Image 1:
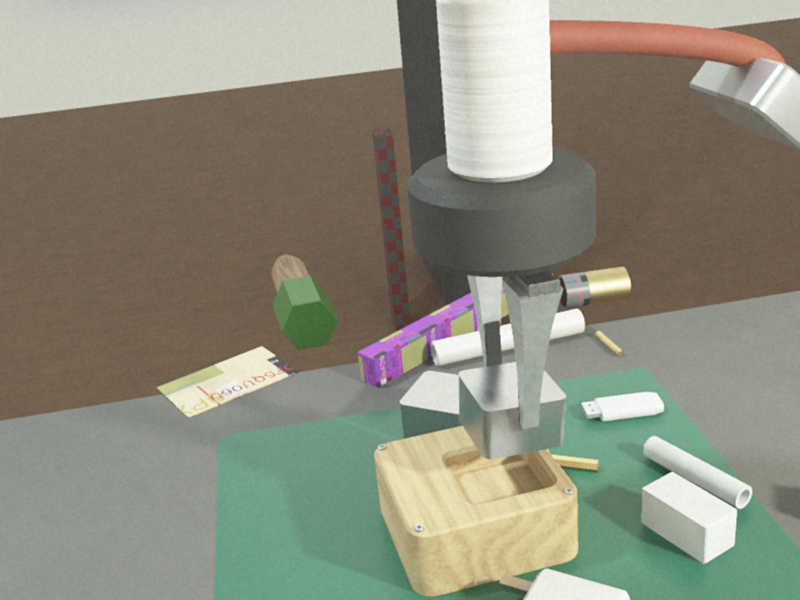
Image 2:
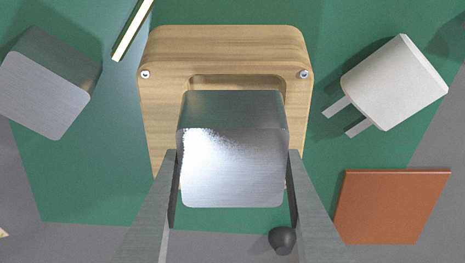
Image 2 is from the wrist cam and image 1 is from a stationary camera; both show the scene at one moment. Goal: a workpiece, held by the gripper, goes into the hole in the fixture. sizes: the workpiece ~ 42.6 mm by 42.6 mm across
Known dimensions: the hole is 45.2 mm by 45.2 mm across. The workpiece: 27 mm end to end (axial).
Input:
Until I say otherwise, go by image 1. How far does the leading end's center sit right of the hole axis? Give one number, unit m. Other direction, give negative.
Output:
0.007

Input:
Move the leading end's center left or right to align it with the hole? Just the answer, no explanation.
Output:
Left

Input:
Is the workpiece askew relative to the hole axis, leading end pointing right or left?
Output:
Left

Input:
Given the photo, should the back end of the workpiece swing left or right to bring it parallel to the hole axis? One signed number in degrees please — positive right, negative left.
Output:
-3.1

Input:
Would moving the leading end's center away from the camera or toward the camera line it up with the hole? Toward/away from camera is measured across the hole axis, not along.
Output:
Toward

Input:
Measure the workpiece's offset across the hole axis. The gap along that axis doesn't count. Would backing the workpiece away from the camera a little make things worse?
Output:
Yes

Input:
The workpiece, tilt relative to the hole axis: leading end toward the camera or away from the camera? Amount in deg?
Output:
Toward, 1.1 deg

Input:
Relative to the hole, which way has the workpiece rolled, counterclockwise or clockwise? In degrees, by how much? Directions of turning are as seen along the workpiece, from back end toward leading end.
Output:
0.0 deg
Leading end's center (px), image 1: (510, 430)
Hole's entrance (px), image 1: (497, 468)
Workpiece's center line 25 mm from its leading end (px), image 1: (510, 387)
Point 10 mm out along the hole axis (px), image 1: (497, 452)
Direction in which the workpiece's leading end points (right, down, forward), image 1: [0.03, 0.91, 0.41]
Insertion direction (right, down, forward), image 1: [0.09, 0.90, 0.42]
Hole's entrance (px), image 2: (234, 115)
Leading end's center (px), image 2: (232, 130)
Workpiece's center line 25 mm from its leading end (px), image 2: (232, 167)
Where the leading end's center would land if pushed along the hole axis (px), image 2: (232, 103)
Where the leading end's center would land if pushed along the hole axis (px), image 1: (511, 464)
